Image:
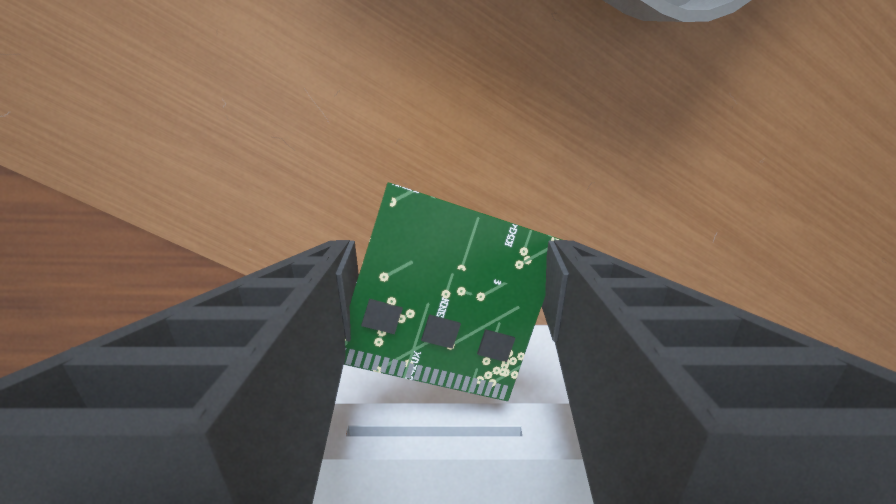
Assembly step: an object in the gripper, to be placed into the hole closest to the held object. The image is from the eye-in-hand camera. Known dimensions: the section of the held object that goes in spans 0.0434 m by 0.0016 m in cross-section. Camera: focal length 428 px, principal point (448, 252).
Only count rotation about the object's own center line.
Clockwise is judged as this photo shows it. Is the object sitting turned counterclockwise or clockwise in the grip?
Counterclockwise
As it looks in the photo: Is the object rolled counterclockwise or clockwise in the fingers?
Counterclockwise
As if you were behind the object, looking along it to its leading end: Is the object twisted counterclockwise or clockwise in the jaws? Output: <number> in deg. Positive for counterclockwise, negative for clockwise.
11.6
